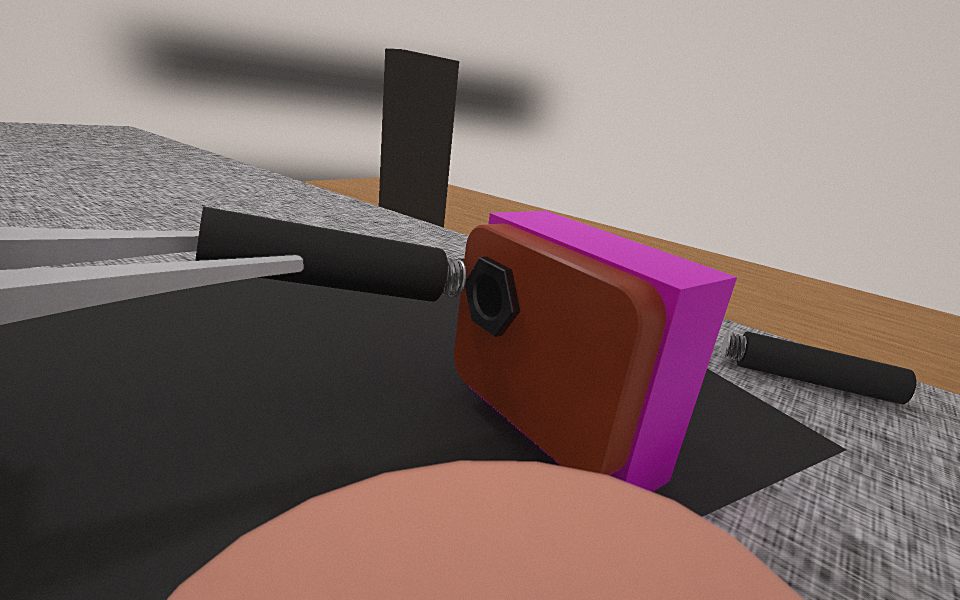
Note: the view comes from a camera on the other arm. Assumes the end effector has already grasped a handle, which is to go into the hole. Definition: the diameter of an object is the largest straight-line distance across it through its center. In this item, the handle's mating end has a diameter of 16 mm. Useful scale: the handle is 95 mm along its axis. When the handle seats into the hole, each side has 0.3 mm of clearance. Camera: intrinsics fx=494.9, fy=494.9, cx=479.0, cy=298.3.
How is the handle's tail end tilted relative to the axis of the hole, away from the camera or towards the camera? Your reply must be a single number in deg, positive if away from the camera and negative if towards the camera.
6
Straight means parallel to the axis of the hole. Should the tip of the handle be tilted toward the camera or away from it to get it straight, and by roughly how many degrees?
Away from the camera, 6°
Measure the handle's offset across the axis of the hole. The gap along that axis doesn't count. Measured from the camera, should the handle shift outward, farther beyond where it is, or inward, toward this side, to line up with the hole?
Inward
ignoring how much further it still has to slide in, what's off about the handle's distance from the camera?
it's too far
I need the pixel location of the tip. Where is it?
(458, 278)
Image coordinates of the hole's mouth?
(486, 297)
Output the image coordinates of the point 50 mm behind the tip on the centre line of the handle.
(337, 259)
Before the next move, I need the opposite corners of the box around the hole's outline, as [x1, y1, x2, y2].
[474, 276, 499, 317]
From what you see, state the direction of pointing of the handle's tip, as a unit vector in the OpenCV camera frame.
[0.86, 0.12, 0.49]
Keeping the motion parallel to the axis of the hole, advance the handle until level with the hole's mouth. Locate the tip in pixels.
(462, 277)
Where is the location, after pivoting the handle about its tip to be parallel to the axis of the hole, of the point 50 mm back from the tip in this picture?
(342, 293)
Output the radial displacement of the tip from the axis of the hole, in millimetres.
17.6 mm
